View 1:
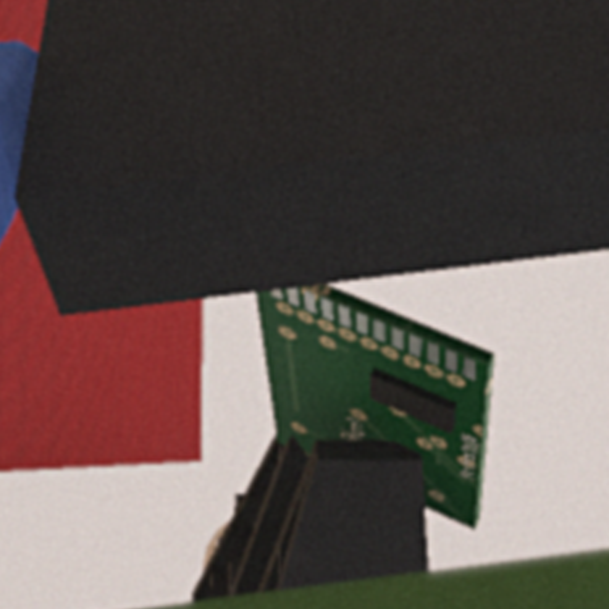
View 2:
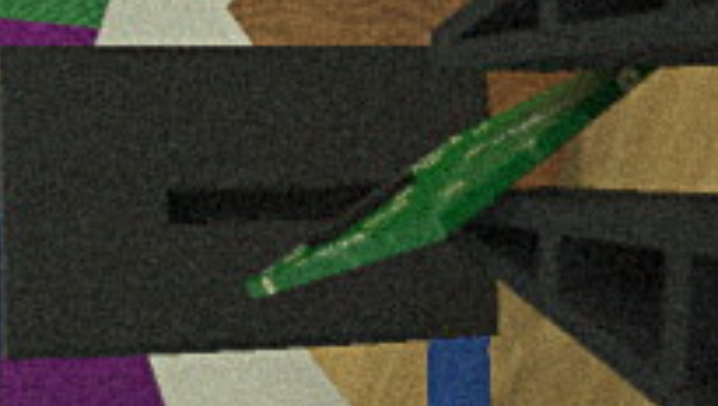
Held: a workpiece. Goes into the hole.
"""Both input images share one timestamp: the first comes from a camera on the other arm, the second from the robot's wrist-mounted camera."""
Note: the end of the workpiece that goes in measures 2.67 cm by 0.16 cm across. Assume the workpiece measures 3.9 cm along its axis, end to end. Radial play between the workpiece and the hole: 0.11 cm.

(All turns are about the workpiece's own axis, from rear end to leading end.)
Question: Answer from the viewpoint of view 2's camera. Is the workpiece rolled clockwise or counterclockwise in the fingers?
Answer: counterclockwise

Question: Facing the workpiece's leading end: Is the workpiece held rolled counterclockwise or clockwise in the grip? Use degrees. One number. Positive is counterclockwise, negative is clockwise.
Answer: -31

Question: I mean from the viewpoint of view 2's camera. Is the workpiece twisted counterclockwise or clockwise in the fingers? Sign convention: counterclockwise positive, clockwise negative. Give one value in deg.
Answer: 31

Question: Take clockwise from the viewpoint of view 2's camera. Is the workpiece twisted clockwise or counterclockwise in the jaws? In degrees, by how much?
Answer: counterclockwise, 31°
